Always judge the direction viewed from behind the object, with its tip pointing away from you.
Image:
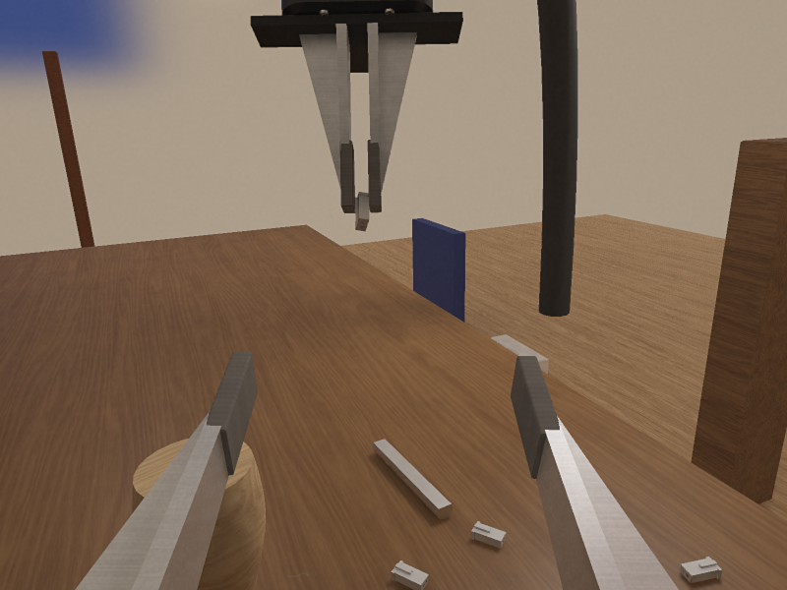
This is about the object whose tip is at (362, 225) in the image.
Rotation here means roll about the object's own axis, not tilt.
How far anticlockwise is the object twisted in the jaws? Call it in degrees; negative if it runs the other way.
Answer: 15.3

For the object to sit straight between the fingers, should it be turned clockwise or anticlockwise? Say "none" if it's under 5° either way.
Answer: clockwise
